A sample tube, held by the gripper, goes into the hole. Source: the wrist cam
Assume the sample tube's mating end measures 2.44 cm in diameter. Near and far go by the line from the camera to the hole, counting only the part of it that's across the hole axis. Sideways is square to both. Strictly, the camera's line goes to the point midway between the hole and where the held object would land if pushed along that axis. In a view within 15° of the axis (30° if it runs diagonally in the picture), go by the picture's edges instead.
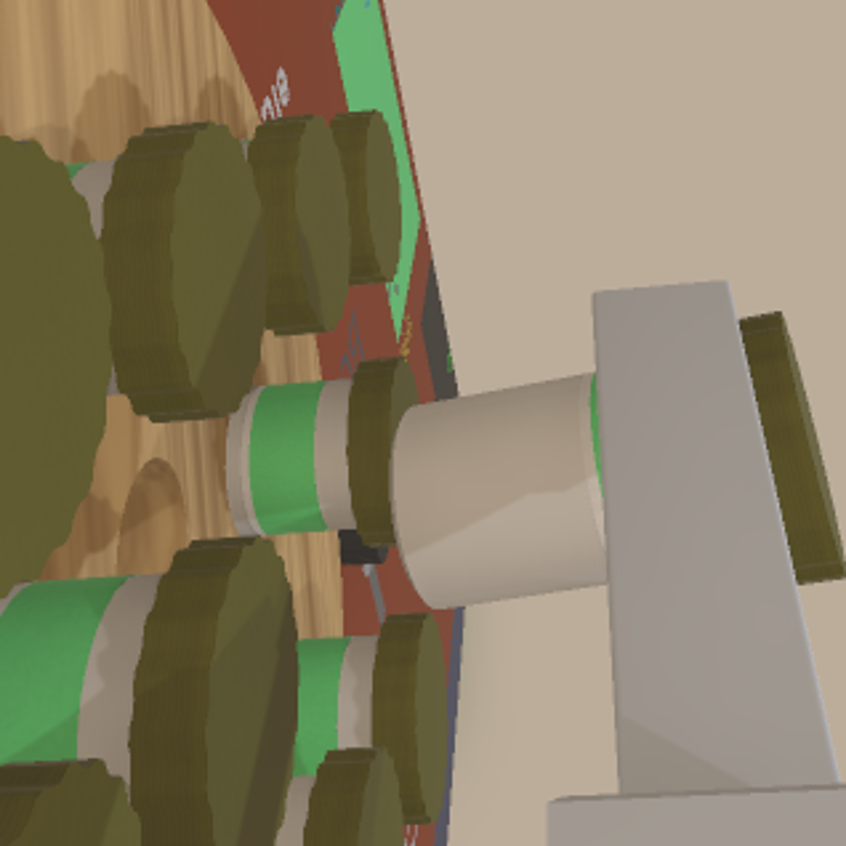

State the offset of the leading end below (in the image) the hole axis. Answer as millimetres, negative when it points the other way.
-3.8
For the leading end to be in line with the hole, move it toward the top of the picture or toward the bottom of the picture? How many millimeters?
3.8 mm down
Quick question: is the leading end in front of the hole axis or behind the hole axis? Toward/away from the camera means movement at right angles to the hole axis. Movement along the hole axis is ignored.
in front
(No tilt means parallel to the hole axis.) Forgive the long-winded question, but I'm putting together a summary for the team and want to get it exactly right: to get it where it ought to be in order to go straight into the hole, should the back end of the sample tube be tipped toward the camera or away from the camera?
Away
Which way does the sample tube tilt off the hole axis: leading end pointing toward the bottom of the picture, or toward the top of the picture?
down
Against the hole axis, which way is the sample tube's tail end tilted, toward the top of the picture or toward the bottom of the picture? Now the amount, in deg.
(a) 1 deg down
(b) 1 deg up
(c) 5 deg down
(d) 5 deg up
d
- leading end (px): (421, 505)
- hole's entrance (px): (154, 554)
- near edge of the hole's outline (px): (116, 558)
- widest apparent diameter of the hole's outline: 201 px
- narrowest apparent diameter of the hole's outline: 70 px
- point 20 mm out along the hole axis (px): (292, 545)
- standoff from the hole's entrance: 40.4 mm
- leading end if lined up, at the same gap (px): (436, 535)
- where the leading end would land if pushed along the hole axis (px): (124, 526)
